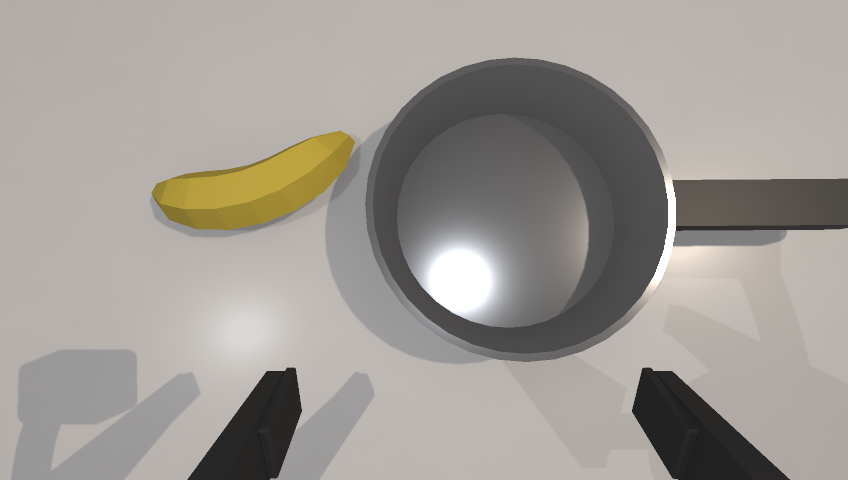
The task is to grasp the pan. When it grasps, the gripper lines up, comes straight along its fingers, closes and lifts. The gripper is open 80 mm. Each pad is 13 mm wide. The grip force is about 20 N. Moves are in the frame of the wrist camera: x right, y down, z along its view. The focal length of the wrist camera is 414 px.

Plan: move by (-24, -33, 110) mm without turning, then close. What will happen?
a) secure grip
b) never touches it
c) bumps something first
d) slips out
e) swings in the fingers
e
